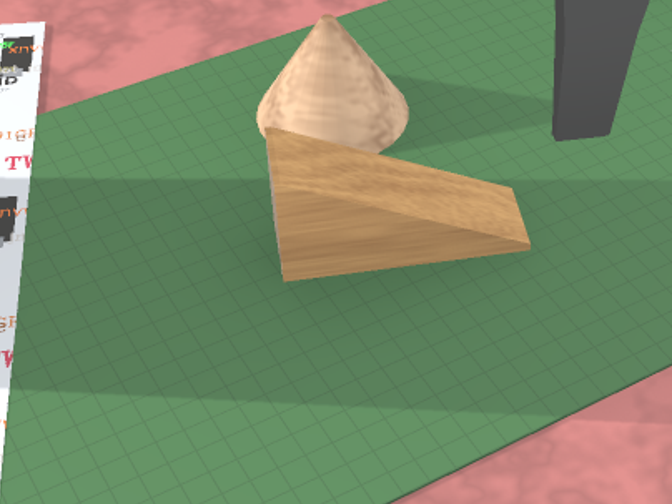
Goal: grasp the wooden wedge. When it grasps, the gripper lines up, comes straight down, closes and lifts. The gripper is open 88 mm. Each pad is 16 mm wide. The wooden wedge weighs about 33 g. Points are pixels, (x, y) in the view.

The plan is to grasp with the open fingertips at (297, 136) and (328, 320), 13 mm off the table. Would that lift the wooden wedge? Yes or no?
Yes
